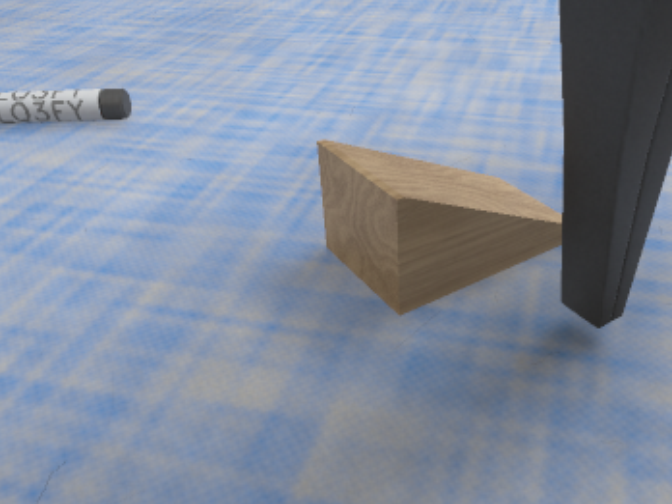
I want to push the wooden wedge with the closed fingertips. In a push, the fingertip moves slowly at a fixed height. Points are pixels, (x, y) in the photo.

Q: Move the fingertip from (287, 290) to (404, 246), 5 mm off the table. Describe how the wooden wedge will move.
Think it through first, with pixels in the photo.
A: In the photo, it goes mostly right.
The center of mass is at (431, 216). Projected to the push's height, it's at (431, 235).
The push's line passes through the center of mass.
Pushing right, through the center of mass, slides it with almost no turn.
Answer: It slides along with almost no turn.
